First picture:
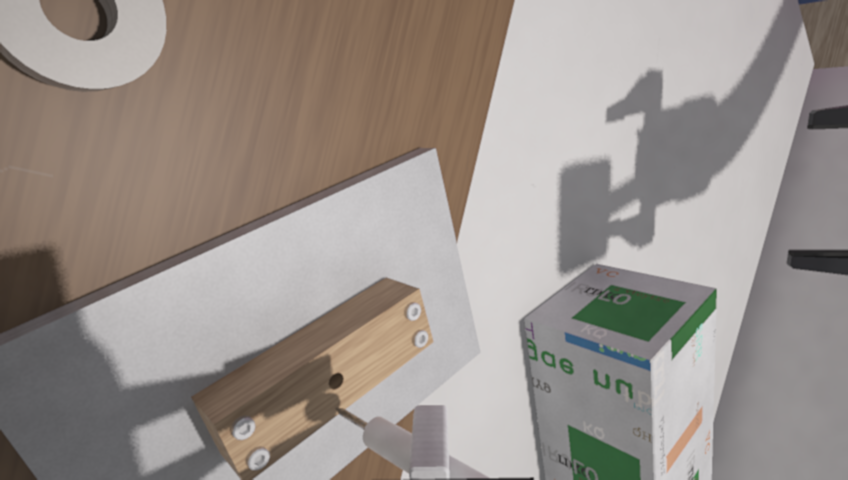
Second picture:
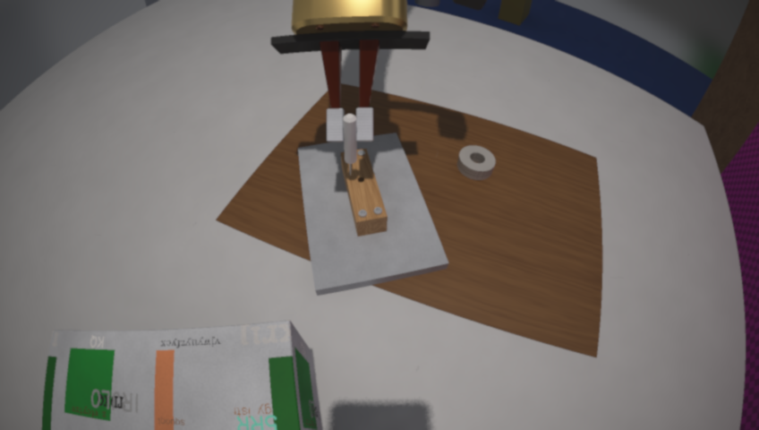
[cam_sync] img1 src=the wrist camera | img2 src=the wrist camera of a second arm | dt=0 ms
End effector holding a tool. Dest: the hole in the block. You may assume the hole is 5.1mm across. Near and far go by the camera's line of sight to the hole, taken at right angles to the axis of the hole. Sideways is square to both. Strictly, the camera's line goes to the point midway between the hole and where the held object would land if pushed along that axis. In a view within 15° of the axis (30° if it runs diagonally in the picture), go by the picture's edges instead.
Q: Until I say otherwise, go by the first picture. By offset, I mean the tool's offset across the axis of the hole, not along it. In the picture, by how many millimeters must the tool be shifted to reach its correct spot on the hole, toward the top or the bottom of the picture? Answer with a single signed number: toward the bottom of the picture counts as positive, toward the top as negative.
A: -6 mm

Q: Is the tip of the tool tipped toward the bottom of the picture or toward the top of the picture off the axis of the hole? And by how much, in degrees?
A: Down, 4 degrees

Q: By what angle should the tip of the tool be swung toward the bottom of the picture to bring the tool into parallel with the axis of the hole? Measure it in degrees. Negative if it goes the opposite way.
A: -4
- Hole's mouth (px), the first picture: (336, 381)
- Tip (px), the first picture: (335, 407)
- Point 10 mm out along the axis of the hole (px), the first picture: (355, 394)
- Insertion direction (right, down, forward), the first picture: [-0.66, -0.15, 0.73]
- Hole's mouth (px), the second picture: (361, 179)
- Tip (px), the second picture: (351, 176)
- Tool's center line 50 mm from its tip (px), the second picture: (349, 125)
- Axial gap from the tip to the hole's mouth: 1 mm
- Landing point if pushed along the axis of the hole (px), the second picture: (351, 177)
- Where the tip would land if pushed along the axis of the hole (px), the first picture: (333, 406)
